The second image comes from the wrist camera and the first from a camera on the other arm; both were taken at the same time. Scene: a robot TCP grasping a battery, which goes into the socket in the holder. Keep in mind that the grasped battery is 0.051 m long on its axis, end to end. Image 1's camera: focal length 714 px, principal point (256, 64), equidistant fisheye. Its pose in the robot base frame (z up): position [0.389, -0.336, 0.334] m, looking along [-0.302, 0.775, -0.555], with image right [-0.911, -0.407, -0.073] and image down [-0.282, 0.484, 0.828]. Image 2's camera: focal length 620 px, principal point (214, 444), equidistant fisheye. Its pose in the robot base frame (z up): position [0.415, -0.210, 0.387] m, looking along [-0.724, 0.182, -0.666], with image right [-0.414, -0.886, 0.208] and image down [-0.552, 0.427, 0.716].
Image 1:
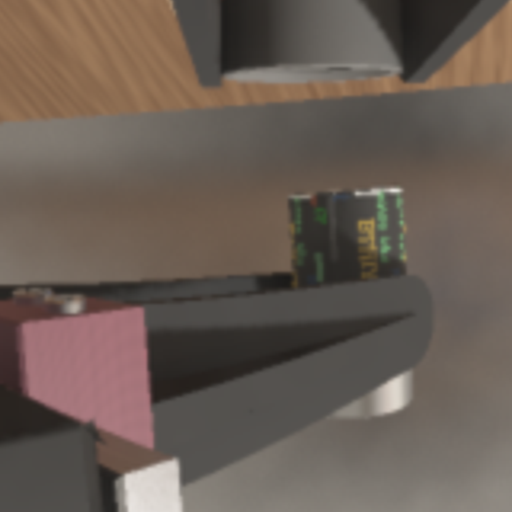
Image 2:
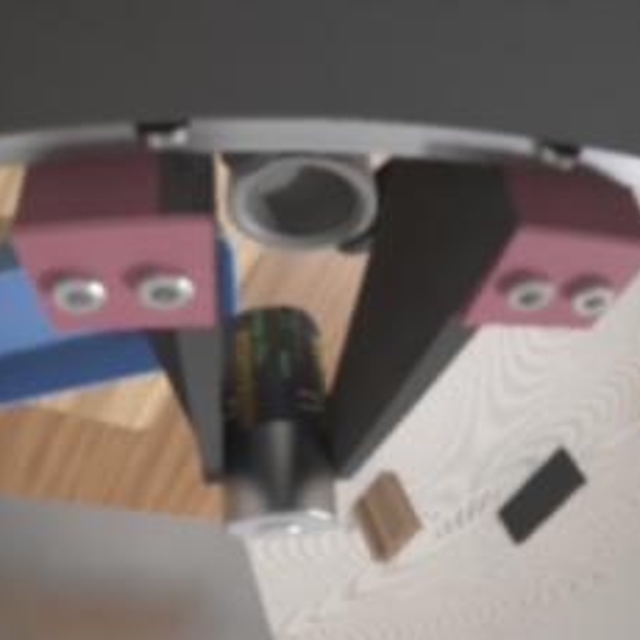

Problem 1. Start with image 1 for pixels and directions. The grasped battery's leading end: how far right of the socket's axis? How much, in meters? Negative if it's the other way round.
0.006

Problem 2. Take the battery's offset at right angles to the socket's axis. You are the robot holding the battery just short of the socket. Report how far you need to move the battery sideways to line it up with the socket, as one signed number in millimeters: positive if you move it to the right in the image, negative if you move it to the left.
-6 mm

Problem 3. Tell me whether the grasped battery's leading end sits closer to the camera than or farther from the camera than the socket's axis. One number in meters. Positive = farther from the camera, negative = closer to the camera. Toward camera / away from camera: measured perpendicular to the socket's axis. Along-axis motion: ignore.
0.018

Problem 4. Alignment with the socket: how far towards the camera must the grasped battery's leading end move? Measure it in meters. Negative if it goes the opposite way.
0.018

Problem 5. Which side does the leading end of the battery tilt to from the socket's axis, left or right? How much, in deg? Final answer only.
Left, 2°

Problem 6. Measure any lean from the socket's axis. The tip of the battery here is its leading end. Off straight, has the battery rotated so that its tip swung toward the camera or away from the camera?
Away from the camera

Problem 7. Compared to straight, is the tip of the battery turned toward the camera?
No
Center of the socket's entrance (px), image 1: (312, 75)
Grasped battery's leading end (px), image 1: (344, 190)
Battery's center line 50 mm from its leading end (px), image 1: (355, 401)
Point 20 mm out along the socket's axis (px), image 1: (315, 174)
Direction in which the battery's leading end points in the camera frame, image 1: [-0.05, -0.98, 0.18]
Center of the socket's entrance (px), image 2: (300, 209)
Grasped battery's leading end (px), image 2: (268, 331)
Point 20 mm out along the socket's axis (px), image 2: (302, 275)
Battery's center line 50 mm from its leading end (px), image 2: (280, 528)
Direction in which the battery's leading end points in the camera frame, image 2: [-0.02, -0.94, 0.35]
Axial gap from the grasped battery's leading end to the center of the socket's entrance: 0.025 m
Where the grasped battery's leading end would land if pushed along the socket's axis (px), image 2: (269, 251)
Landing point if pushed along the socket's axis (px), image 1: (342, 81)
